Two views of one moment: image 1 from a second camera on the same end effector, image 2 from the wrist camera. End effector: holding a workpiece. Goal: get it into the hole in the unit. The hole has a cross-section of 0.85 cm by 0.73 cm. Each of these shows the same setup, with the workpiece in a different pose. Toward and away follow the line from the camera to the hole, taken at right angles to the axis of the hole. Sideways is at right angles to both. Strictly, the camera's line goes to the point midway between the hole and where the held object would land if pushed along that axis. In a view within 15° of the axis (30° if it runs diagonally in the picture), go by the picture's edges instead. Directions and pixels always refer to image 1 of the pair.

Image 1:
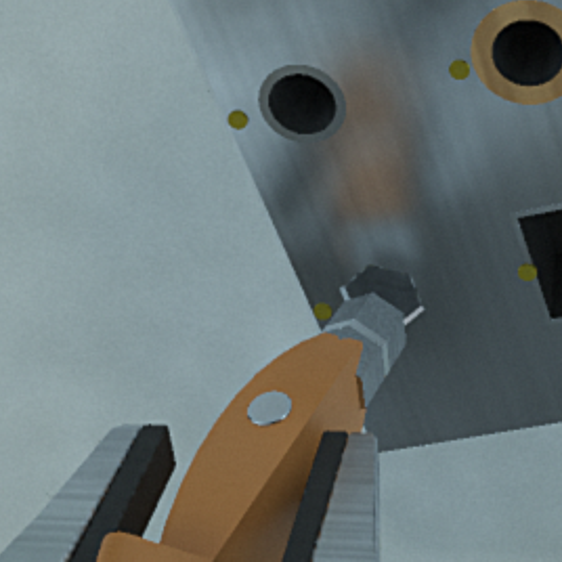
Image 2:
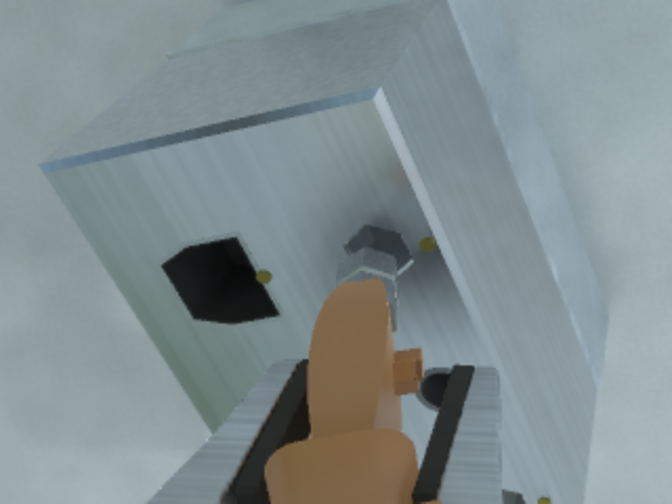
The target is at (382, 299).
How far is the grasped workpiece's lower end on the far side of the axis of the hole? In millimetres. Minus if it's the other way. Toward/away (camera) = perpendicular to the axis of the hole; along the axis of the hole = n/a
0.0

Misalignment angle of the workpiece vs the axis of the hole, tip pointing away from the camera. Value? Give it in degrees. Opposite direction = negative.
-7

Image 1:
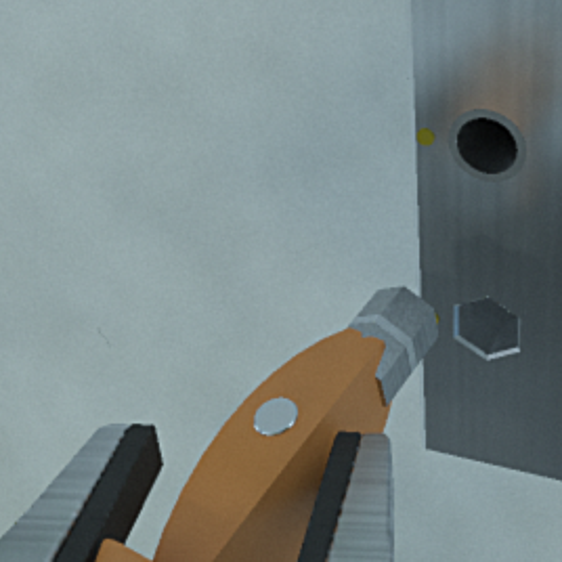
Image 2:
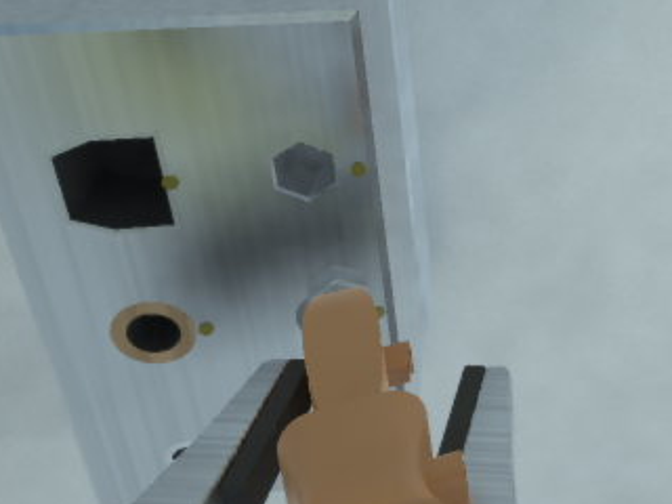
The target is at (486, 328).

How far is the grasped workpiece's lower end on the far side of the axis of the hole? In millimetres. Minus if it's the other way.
-7.8

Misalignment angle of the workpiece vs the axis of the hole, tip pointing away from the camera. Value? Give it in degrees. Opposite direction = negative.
-15

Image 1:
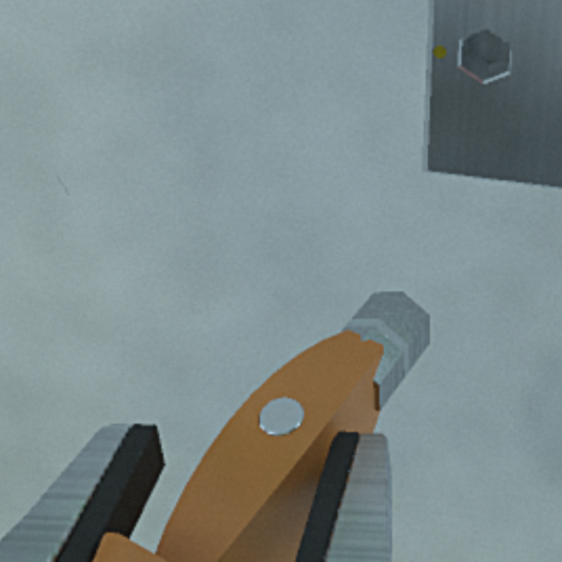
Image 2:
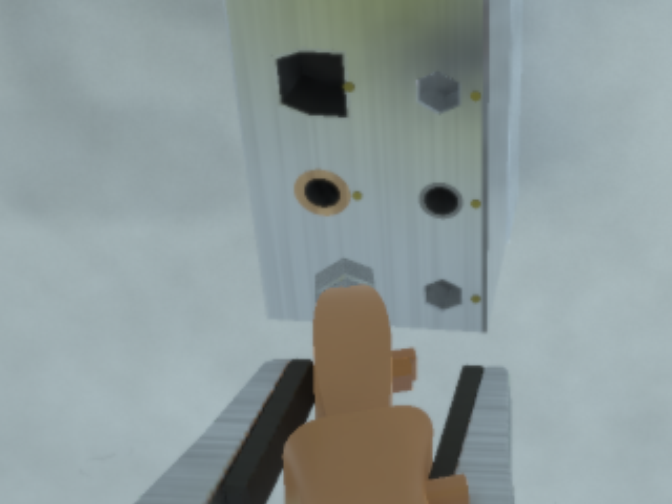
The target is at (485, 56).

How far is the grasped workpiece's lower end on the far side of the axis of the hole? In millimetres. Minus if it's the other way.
4.1

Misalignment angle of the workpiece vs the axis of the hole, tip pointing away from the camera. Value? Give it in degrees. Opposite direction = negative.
-15
